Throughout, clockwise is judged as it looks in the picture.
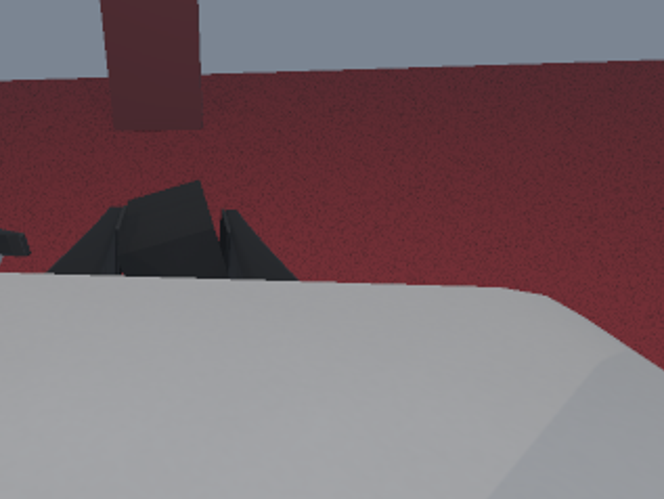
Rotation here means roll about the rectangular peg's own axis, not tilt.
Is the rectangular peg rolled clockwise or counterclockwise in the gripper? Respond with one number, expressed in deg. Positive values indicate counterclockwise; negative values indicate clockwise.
18
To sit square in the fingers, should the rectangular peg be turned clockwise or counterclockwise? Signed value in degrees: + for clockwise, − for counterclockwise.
18
